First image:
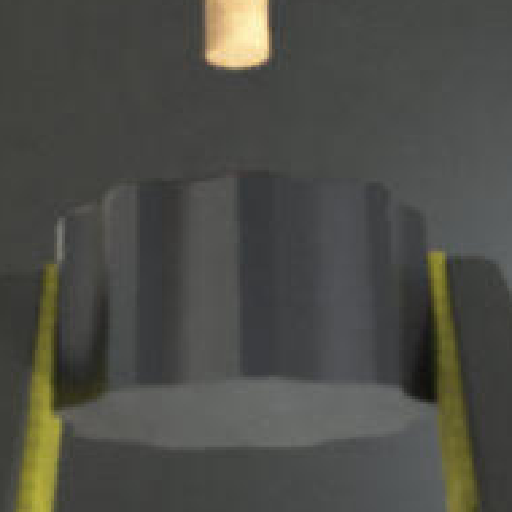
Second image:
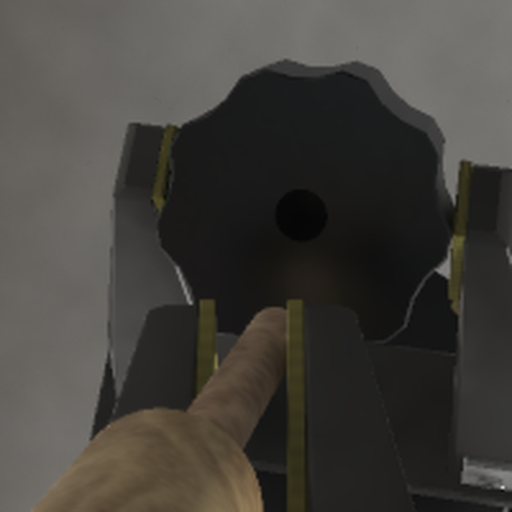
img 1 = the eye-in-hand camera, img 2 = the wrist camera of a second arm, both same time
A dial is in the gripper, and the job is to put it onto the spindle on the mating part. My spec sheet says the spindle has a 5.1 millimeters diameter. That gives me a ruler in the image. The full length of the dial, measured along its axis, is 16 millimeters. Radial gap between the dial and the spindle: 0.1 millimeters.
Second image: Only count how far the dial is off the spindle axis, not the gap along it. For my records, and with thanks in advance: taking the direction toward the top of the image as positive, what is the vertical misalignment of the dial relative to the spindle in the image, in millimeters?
+9.4 mm
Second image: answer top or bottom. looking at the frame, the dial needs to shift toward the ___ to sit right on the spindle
bottom
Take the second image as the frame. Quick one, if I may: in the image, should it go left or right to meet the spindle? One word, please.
left
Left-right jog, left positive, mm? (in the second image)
0.8 mm
